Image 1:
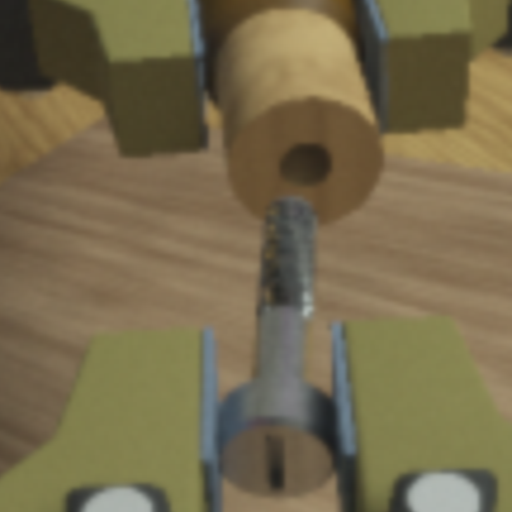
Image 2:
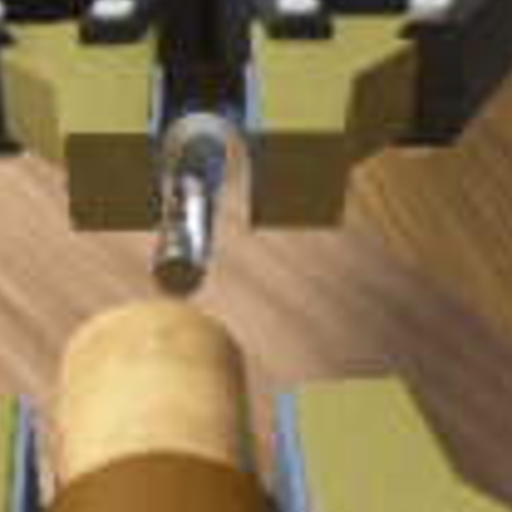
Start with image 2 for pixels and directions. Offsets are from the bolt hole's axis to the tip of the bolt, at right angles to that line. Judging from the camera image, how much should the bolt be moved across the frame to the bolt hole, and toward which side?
2.9 mm toward the left

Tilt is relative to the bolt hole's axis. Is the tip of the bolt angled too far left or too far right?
Too far left

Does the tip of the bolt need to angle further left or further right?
Further right

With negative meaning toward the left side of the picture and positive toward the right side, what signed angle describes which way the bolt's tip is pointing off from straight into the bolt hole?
-8.9°

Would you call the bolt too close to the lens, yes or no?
Yes

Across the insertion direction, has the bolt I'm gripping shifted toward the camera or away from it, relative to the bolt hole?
It has shifted toward the camera.

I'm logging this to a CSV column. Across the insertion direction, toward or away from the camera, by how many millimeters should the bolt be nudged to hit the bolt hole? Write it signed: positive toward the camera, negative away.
-2.3

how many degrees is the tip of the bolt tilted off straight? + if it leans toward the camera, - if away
+2.8°

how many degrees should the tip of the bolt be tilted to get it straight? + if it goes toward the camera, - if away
-2.8°
